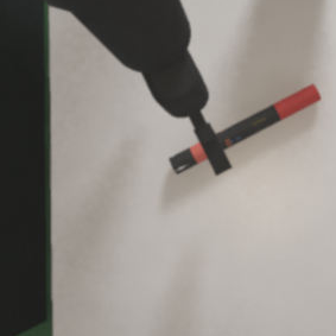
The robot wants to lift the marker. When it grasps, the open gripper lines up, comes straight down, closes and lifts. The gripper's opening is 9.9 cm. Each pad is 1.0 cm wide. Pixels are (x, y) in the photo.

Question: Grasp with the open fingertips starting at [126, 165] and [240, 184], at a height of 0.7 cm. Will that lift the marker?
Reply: No.
